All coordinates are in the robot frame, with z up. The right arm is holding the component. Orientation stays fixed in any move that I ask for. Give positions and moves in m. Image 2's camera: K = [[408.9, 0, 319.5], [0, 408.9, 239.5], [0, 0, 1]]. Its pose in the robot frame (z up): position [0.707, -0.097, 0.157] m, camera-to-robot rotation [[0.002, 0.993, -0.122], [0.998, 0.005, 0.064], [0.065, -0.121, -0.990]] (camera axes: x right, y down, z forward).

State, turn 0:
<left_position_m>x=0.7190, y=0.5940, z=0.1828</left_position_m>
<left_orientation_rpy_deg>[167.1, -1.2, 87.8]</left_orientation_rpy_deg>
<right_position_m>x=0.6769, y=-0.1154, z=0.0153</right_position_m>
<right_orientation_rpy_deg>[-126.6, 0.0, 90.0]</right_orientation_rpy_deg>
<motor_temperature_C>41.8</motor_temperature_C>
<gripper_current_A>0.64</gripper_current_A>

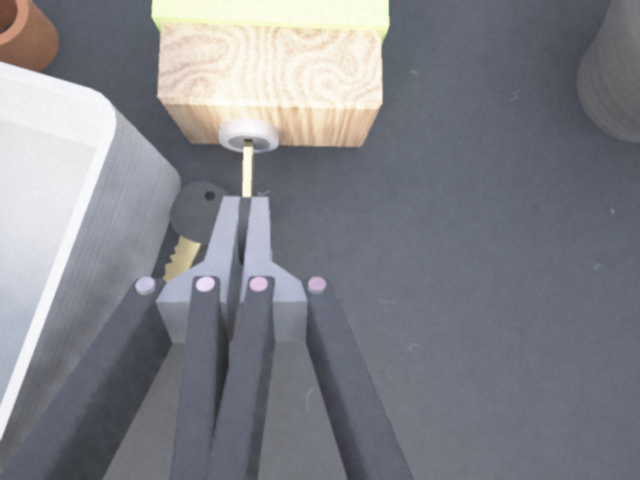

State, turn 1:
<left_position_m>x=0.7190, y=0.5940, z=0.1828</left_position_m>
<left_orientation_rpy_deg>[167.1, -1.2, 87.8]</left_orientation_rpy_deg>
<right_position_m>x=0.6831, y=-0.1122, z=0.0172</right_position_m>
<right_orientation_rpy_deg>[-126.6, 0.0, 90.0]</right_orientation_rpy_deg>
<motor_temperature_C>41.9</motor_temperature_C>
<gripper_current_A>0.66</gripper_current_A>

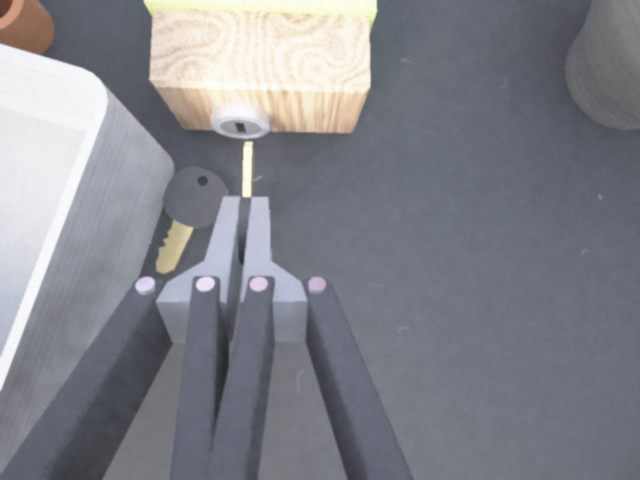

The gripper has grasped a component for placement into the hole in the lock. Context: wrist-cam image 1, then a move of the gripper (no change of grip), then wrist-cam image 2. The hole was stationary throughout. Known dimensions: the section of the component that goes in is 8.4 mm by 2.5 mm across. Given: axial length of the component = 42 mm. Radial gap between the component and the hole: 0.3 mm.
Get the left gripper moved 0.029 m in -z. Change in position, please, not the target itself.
x=0.0000, y=0.0000, z=-0.0290
